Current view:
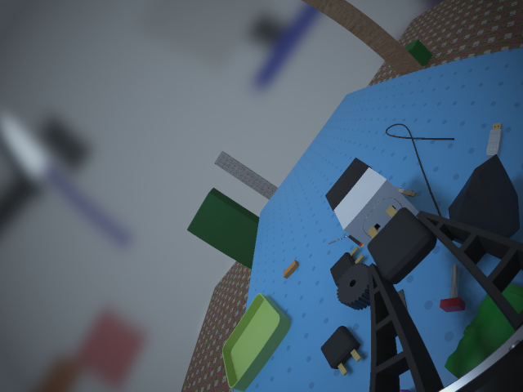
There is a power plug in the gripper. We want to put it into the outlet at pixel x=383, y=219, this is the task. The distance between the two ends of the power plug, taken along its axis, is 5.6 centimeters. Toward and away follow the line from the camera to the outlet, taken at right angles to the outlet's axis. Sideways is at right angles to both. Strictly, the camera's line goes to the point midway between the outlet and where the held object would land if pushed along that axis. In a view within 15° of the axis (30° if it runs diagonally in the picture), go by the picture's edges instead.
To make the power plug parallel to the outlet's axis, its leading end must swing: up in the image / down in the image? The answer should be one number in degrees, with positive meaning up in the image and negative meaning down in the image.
-1
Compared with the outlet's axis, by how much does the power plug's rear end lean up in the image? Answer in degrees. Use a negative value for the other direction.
-1
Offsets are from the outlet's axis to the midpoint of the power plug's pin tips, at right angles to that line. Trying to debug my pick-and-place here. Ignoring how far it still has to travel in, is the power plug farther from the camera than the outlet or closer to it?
Closer
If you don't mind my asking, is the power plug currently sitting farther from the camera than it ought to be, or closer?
closer
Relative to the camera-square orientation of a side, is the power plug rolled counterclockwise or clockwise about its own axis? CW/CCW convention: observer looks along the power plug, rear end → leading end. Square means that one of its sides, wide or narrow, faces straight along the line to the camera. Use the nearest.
Counterclockwise
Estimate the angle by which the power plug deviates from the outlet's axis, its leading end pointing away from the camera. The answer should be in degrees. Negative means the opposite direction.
-2
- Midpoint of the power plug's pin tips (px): (380, 219)
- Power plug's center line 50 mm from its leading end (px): (409, 257)
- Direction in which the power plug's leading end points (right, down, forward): [0.06, -0.39, 0.92]
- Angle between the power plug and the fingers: 1 deg
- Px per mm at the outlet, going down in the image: 1.1
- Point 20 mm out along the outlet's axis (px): (392, 229)
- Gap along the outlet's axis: 22 mm
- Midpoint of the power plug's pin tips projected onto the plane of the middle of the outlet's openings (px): (370, 208)
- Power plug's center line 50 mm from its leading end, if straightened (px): (408, 255)
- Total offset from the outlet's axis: 20 mm
